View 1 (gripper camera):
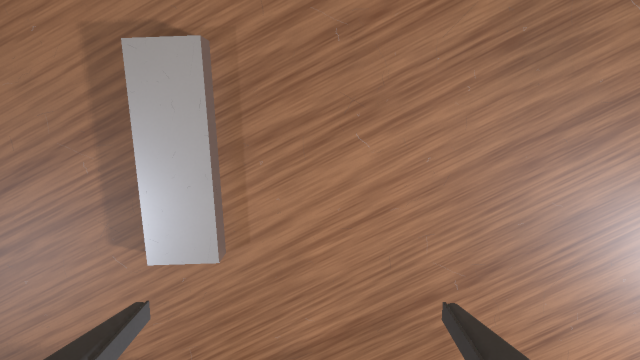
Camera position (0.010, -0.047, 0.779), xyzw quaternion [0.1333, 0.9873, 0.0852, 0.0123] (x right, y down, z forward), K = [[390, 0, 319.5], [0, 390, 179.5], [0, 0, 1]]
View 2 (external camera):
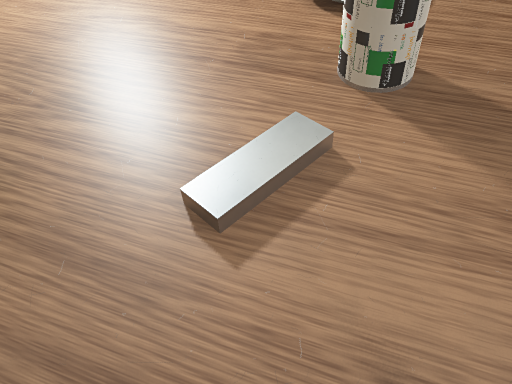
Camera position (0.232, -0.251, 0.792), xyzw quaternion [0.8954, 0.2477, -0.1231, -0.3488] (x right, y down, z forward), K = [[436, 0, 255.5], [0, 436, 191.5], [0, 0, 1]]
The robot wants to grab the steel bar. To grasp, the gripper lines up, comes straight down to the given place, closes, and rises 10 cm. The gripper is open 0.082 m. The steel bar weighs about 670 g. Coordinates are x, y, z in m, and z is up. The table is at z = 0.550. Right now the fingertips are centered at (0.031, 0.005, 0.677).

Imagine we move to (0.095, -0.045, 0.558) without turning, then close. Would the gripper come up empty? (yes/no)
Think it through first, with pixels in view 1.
Open fingertips: (105, 153) and (249, 154)
Their height above the table: 0.008 m
Way in: clear.
The fingers overlap it by 0.009 m from their tips.
Width at the pads: 0.041 m
Once gripped, the pads press on it head-on.
Weight: about 670 g
Center of mass: (177, 154), 0.000 m horizontally from the middle of where it's gripped
The pads can hold that.
Answer: no

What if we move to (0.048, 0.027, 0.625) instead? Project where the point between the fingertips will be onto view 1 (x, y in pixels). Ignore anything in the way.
(281, 305)

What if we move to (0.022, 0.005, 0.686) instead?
(327, 317)
